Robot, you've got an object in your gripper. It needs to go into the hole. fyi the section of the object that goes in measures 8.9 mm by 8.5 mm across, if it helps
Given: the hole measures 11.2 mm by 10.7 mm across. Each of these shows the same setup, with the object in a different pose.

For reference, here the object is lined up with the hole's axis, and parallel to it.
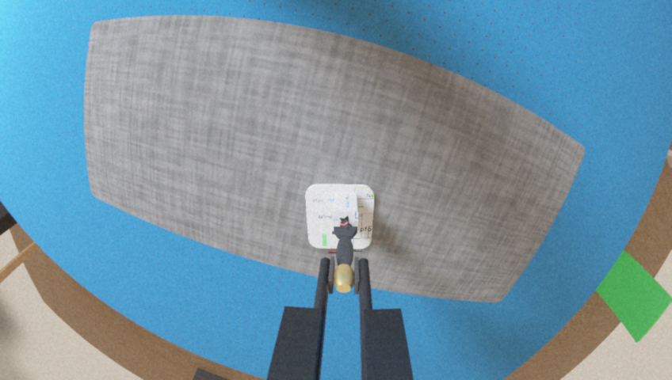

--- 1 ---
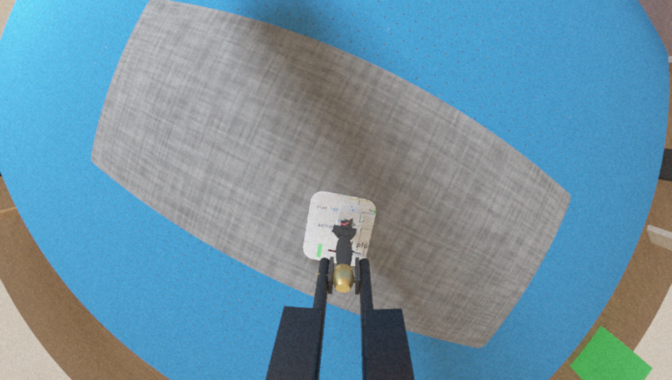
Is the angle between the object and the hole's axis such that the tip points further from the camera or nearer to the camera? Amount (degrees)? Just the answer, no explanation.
nearer, 15 degrees

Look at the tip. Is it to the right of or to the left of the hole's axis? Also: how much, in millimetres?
left, 3.2 mm
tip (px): x=345, y=222
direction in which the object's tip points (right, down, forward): [0.03, -0.39, 0.92]

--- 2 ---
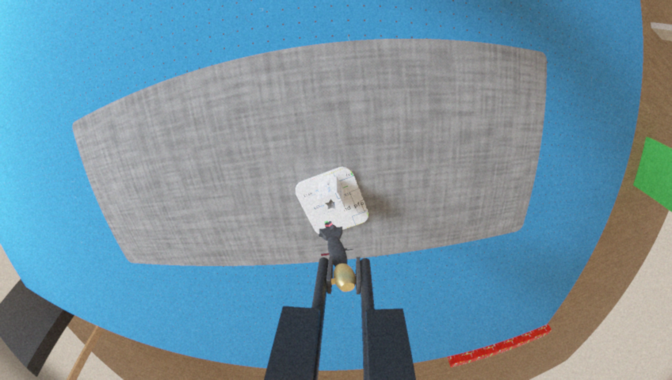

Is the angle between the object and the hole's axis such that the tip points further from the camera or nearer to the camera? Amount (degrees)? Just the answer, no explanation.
further, 4 degrees

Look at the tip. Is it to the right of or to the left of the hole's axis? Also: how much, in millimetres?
left, 1.8 mm
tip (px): x=328, y=223
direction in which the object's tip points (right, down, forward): [-0.18, -0.36, 0.91]

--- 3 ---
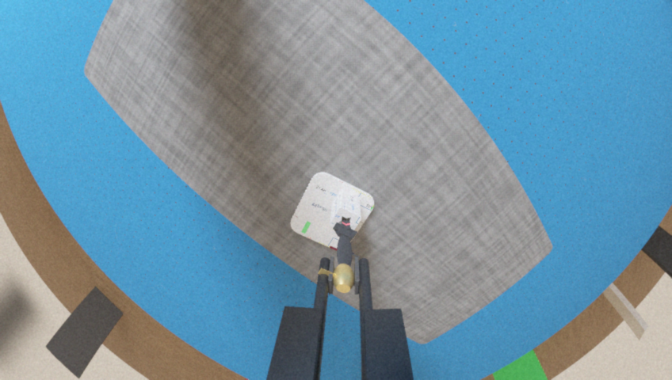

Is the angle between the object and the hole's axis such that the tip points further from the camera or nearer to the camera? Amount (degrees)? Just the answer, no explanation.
0 degrees

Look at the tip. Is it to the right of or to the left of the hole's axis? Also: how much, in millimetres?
right, 0.1 mm
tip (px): x=345, y=222
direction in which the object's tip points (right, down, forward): [0.04, -0.38, 0.92]

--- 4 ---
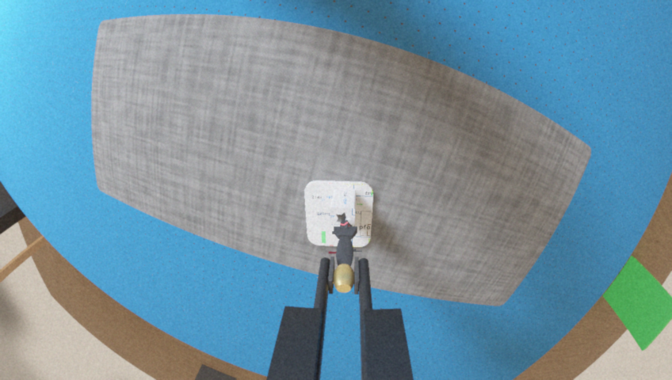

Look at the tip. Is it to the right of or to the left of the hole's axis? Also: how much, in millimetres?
right, 2.7 mm
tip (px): x=345, y=222
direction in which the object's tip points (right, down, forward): [0.03, -0.39, 0.92]
